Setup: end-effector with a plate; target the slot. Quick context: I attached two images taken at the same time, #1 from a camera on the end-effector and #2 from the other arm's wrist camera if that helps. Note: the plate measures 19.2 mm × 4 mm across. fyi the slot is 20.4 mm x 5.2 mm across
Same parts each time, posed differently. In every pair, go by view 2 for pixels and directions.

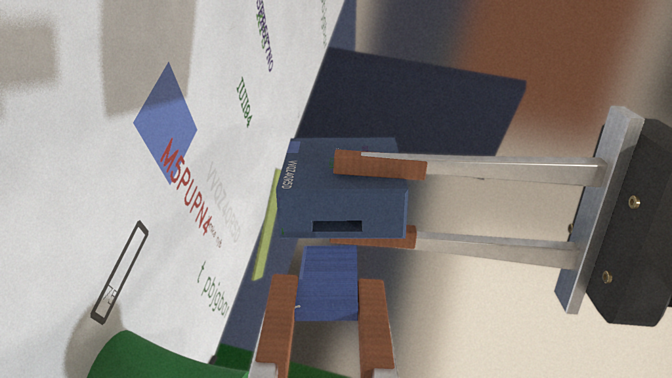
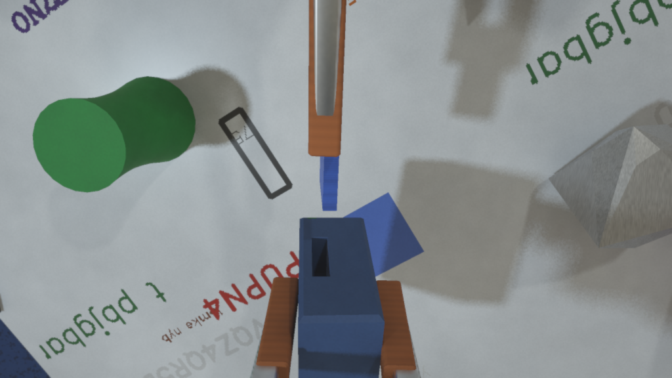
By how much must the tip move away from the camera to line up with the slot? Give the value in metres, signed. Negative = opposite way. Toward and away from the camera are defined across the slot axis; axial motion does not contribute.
-0.0023

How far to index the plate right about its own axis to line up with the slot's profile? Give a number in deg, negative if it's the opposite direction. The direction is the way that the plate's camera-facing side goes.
-1
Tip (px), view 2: (327, 194)
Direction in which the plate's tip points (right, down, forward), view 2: [-0.04, 0.89, 0.46]

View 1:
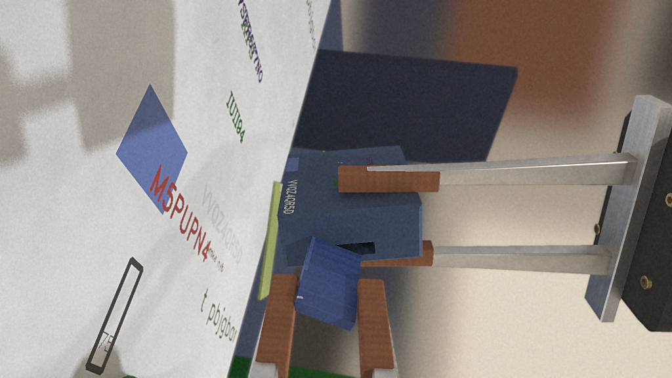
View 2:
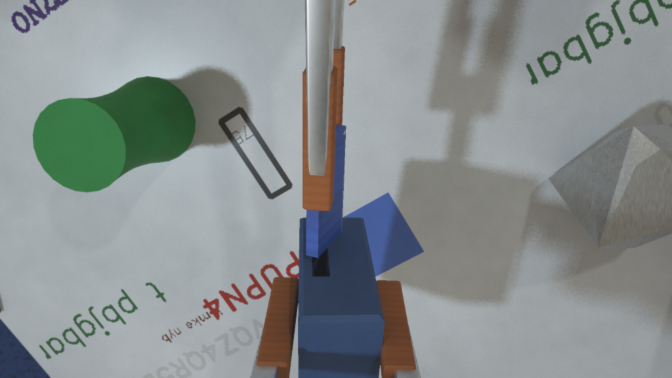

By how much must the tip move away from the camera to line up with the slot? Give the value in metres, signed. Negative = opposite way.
-0.0045

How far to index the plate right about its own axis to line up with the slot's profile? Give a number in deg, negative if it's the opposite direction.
26
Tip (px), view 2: (324, 243)
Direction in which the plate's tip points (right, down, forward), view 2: [-0.03, 0.93, 0.37]

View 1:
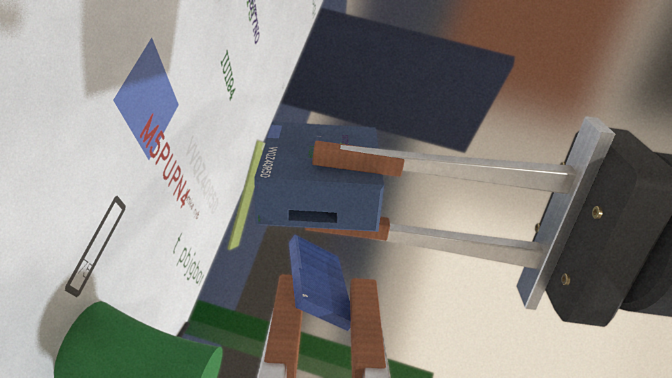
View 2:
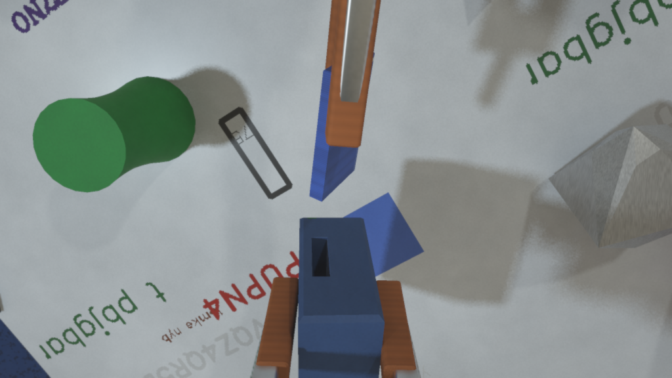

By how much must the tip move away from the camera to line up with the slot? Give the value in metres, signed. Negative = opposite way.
0.0015

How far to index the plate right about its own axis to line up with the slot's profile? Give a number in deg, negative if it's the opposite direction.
32
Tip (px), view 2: (332, 183)
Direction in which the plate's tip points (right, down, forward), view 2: [-0.12, 0.80, 0.59]
